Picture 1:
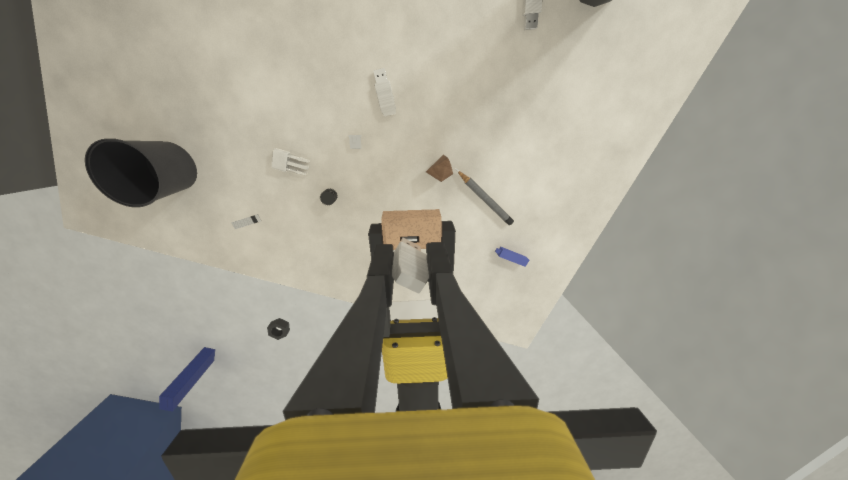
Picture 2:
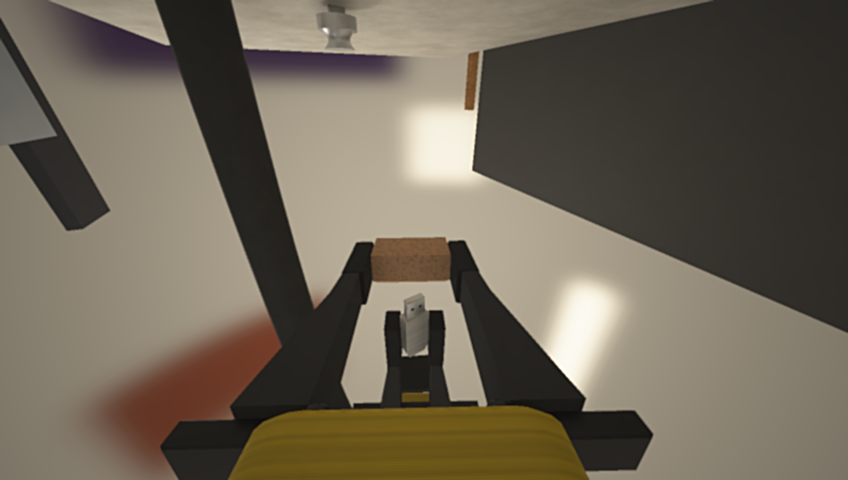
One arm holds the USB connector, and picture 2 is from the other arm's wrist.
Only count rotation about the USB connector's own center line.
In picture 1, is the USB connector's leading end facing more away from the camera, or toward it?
away
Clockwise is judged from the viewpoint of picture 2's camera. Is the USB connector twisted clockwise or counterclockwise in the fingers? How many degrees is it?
counterclockwise, 31°
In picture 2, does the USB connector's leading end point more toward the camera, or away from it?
toward
